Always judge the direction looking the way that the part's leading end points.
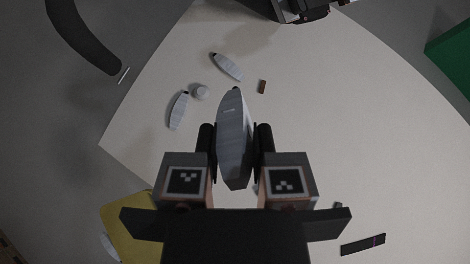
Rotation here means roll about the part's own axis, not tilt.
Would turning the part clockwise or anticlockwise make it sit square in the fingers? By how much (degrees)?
clockwise, 19°

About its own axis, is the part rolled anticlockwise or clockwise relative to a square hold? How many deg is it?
anticlockwise, 19°
